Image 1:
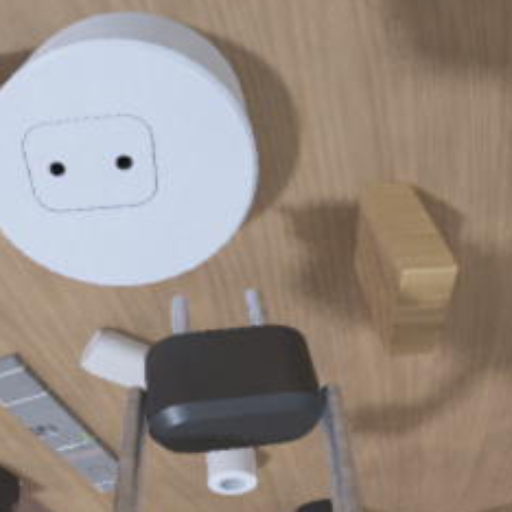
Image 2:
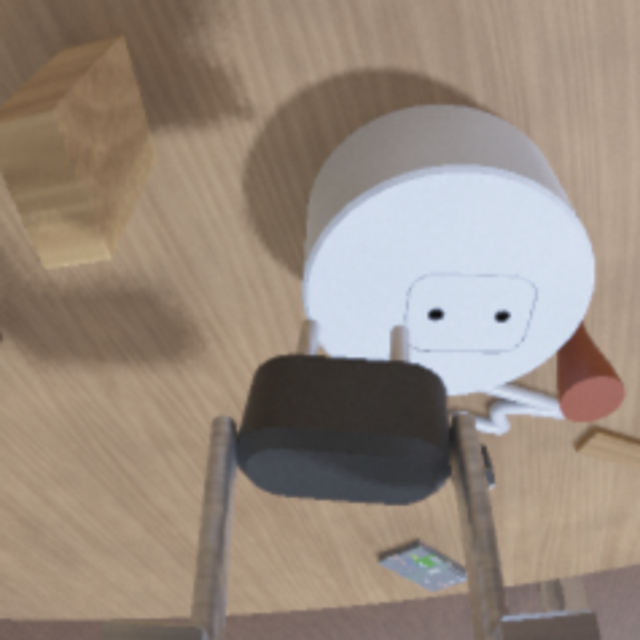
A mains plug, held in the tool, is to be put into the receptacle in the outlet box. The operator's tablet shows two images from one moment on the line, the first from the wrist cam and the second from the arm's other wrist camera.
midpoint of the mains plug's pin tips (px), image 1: x=215, y=296
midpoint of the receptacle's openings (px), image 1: x=90, y=165
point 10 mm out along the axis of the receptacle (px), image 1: x=84, y=183
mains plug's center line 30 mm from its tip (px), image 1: x=233, y=394
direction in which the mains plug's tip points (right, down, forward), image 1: [-0.11, -0.80, 0.58]
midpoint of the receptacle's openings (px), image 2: x=469, y=315
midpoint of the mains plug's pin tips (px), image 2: x=355, y=328
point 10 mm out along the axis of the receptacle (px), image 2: x=474, y=340
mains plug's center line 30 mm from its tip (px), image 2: x=344, y=435
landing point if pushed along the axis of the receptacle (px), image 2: x=353, y=244
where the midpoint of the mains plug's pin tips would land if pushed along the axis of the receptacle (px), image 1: x=211, y=226

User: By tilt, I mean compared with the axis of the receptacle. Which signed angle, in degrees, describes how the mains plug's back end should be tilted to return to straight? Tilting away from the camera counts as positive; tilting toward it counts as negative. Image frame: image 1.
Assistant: -2°

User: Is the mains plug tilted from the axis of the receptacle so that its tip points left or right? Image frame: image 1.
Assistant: left

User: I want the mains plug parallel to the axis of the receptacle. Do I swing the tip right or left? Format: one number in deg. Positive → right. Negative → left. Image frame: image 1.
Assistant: 5

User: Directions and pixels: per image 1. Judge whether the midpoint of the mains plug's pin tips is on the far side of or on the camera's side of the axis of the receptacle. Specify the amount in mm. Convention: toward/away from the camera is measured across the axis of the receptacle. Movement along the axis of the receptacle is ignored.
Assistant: far side, 17 mm

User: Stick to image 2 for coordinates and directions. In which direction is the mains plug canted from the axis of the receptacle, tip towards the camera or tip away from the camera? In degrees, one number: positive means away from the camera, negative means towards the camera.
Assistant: 3

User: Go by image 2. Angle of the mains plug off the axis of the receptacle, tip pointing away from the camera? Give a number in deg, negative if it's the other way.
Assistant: 3

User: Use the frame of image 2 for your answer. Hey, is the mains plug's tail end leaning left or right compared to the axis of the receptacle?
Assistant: left

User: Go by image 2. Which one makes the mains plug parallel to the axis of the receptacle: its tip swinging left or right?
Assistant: left
